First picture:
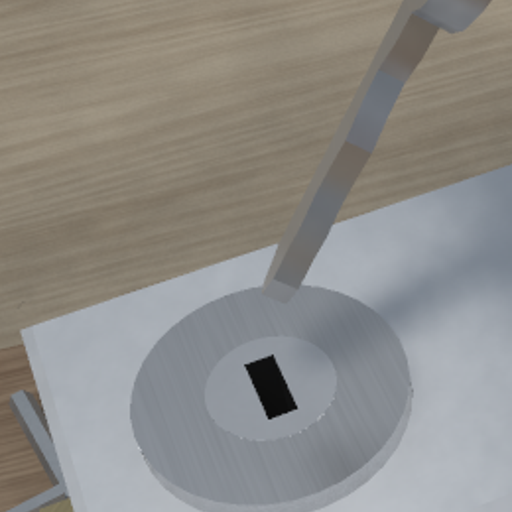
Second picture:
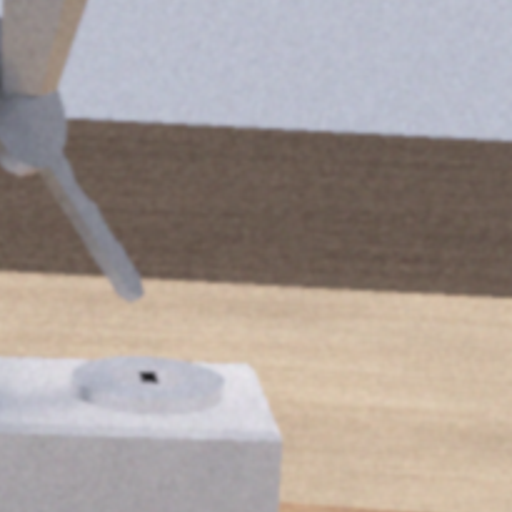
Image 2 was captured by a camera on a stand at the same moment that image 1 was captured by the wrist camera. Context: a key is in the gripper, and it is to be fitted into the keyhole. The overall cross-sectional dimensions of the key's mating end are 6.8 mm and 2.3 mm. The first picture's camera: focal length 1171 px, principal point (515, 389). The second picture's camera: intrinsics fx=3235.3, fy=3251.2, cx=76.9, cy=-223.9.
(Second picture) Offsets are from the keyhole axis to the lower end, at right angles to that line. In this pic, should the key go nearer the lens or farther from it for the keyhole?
Nearer
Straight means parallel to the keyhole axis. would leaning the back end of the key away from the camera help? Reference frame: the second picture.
yes
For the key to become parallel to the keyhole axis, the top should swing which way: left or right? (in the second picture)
right
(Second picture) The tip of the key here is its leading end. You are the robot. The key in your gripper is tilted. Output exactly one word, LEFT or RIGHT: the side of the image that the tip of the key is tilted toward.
RIGHT
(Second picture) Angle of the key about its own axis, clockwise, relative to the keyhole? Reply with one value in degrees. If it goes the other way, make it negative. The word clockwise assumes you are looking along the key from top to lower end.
26
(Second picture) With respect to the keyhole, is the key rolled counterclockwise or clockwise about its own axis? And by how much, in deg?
clockwise, 26 degrees
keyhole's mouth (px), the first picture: (270, 386)
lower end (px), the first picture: (274, 293)
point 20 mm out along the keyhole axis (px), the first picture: (228, 241)
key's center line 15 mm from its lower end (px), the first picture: (347, 154)
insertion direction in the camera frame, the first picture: [0.01, 0.61, 0.80]
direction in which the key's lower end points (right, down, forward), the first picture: [-0.50, 0.71, 0.50]
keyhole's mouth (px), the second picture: (148, 377)
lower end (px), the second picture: (137, 297)
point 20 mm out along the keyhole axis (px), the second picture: (154, 264)
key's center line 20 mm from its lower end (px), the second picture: (77, 203)
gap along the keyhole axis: 13.7 mm
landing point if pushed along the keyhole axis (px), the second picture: (134, 374)
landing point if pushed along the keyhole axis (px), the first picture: (299, 387)
